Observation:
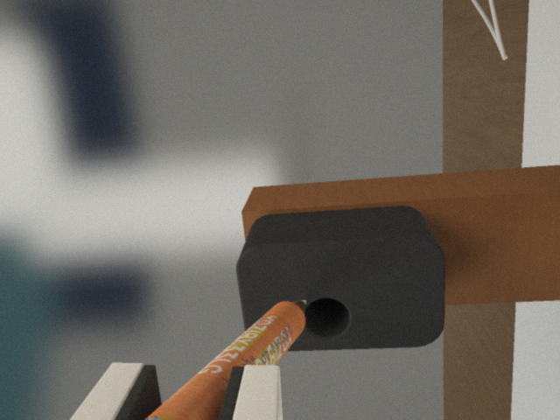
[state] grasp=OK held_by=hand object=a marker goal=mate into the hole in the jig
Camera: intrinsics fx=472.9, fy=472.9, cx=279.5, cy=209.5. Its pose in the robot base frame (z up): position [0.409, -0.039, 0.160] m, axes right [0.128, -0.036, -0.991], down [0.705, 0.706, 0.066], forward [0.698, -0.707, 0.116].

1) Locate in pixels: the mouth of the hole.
(326, 318)
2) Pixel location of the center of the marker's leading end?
(304, 301)
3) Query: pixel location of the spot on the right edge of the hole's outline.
(349, 320)
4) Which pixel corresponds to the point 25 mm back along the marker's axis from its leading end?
(284, 322)
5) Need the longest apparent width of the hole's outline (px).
46
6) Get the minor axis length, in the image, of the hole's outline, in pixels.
39
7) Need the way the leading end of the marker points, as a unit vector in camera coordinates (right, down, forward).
[0.30, -0.08, 0.95]
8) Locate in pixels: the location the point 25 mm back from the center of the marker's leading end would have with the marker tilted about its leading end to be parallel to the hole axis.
(301, 342)
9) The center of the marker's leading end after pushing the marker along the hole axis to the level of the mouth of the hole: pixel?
(304, 300)
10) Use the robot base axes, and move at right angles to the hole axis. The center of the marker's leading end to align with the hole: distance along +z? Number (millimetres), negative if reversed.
-7.5
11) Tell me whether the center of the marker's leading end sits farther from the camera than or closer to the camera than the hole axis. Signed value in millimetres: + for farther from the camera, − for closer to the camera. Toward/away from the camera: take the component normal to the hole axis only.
-7.1
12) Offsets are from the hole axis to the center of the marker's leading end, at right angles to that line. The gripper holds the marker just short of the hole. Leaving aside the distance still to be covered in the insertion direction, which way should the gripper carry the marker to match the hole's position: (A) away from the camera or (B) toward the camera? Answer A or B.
A
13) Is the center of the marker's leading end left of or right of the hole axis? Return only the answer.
Left
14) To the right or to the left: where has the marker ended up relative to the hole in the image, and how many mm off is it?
To the left, 8.3 mm
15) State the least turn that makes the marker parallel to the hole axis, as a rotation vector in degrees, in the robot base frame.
[-10, -5, -15]
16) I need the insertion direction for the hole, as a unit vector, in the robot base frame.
[0.43, -0.90, 0.00]
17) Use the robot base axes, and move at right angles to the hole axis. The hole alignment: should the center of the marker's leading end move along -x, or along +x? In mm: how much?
7.2 mm +x
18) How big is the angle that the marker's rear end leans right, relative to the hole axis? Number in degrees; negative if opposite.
-13
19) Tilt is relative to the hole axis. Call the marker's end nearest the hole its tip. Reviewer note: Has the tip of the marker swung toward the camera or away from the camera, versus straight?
The tip has swung 14° away from the camera.
